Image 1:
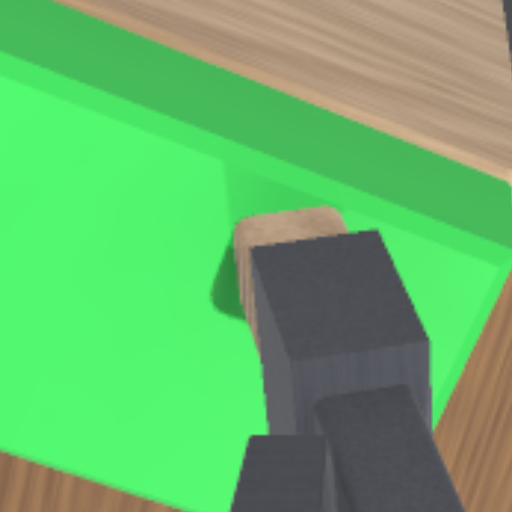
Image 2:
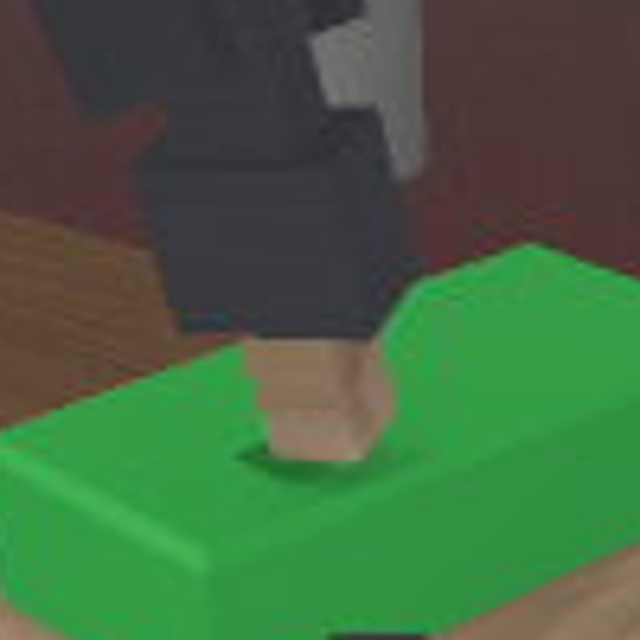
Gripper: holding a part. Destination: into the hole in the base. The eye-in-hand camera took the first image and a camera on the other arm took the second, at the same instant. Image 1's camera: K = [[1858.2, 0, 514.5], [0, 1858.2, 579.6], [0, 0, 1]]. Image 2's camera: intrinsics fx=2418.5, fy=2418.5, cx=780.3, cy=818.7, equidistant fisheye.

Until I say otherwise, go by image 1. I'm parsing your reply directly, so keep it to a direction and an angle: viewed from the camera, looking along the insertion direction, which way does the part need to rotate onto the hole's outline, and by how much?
clockwise 25°

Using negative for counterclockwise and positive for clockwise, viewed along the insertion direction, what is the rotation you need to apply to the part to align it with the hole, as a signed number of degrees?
+25°

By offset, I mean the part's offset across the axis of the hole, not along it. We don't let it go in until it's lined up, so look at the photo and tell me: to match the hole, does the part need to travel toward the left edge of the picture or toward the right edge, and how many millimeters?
Toward the left edge, 1.0 mm

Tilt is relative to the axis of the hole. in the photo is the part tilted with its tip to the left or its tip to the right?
left

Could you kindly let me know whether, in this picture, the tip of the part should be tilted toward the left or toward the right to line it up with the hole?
The tip should be tilted toward the right.

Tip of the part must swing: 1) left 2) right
2

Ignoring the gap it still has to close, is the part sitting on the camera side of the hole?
Yes

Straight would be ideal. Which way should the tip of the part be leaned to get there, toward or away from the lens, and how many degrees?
Away from the lens, 3°

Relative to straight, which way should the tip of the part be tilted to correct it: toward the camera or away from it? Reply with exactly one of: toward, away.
away
